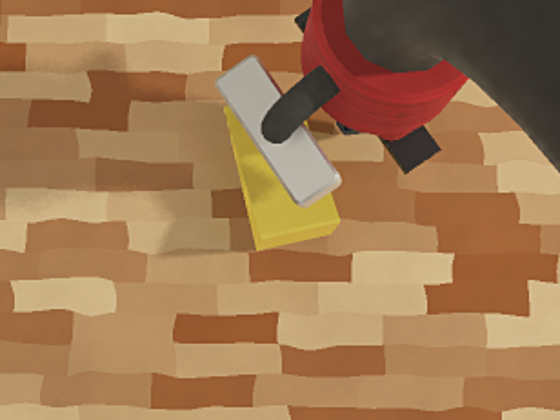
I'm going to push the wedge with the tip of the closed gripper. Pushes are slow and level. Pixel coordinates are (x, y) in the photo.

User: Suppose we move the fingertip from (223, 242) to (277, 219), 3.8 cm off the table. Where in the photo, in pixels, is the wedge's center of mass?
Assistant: (283, 186)

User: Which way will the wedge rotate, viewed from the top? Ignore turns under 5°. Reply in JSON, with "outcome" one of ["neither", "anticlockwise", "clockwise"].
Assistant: {"outcome": "anticlockwise"}
